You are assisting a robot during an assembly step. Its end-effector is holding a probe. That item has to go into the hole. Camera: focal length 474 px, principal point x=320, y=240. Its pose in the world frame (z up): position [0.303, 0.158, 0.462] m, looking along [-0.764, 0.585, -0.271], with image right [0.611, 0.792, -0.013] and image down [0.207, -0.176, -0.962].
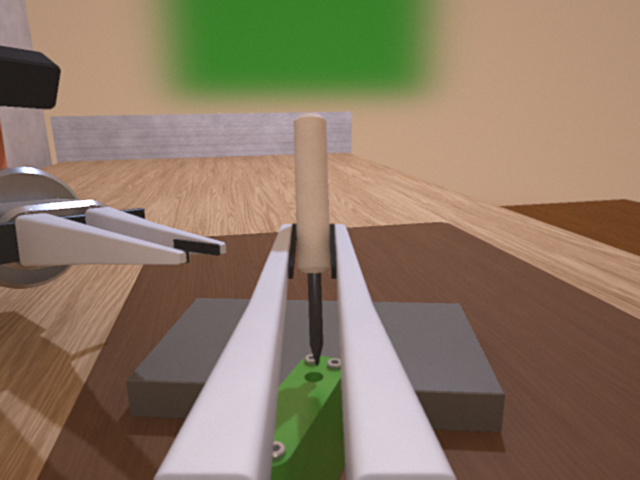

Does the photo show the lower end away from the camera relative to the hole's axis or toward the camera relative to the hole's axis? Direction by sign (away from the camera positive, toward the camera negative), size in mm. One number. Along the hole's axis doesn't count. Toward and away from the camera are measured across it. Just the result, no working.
0

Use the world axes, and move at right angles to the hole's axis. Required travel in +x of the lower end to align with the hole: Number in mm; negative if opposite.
-1

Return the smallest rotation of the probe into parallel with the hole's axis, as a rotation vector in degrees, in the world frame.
[11, 16, 0]

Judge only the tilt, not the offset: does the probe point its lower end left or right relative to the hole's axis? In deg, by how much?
right, 0.7°

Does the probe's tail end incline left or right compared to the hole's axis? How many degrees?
left, 0.7°

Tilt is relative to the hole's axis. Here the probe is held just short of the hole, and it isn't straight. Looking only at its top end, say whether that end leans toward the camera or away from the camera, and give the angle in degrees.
Away from the camera, 20.0°

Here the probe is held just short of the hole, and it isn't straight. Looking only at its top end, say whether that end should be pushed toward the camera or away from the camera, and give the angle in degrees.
Toward the camera, 20.0°

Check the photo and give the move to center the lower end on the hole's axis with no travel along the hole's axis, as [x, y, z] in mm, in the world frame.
[-1.1, -0.7, 0.0]

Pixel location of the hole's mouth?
x=313, y=376

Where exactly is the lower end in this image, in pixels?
x=317, y=365

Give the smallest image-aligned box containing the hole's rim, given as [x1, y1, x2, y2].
[304, 371, 323, 382]

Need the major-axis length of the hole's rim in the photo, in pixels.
19 px

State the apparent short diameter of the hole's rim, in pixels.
11 px

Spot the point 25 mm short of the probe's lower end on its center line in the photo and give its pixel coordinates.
x=315, y=296

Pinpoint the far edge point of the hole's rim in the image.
x=313, y=371

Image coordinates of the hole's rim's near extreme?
x=313, y=382

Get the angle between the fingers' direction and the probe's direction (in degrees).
123.6°

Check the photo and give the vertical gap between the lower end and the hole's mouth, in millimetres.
5 mm

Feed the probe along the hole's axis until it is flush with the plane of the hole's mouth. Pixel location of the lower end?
x=317, y=377

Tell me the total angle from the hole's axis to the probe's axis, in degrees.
20.0°
